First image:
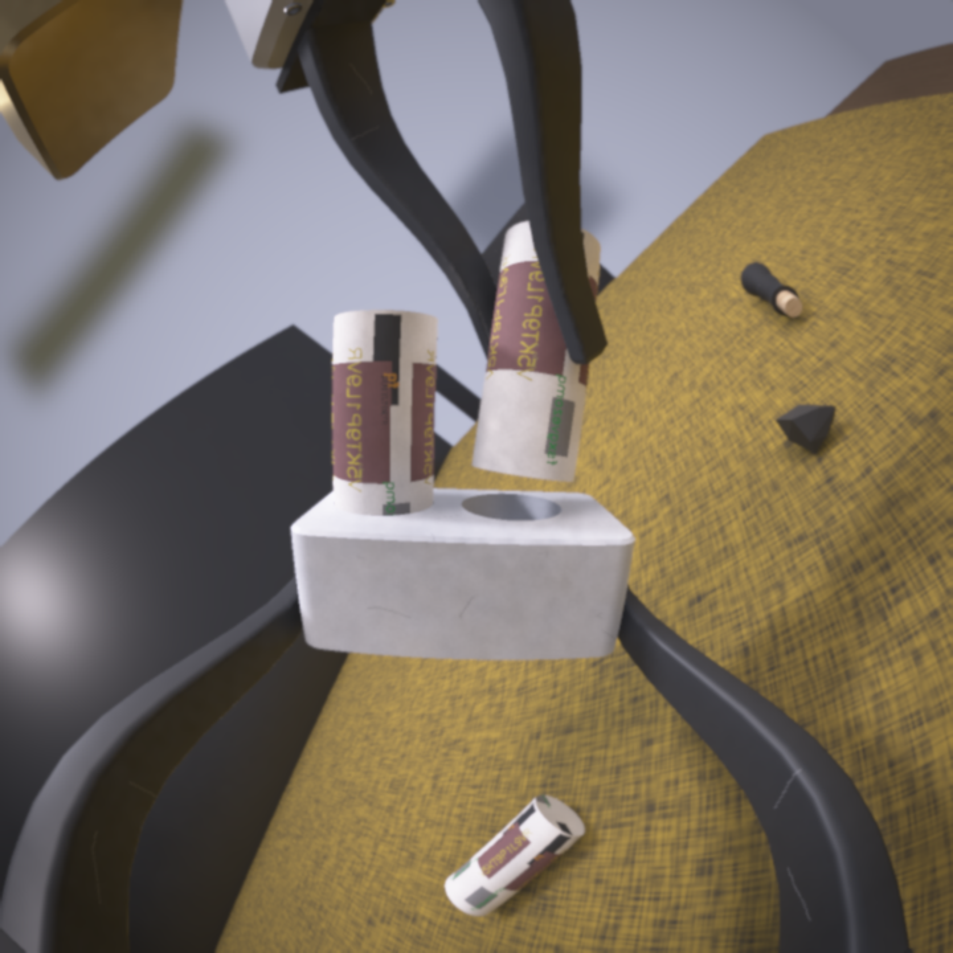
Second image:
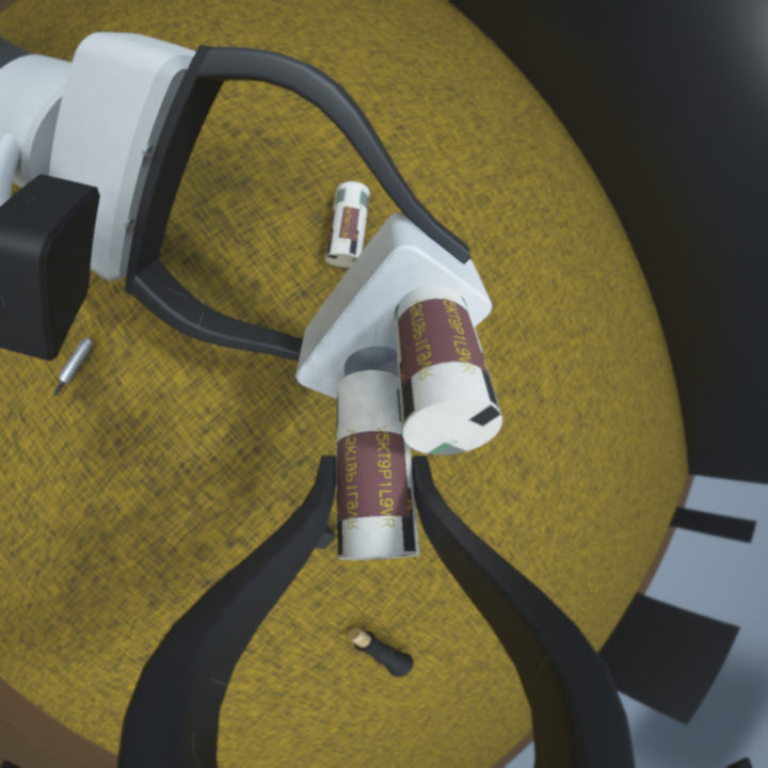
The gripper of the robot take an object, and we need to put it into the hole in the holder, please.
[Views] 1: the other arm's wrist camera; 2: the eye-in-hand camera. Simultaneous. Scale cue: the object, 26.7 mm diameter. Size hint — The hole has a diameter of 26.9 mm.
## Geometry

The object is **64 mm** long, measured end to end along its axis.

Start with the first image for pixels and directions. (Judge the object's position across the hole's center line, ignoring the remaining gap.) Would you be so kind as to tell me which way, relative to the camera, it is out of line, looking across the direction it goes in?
Toward the camera
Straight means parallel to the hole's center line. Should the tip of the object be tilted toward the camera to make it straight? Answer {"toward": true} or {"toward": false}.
{"toward": false}
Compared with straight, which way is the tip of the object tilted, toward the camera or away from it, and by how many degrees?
Toward the camera, 8°
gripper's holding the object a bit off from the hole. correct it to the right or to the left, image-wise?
to the left
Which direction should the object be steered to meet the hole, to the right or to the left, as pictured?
It should be steered to the left.
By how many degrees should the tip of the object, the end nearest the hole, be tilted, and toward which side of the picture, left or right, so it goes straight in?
5° to the right
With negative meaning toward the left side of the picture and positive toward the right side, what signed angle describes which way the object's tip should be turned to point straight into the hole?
+5°
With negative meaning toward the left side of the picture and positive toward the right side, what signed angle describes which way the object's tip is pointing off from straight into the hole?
-5°
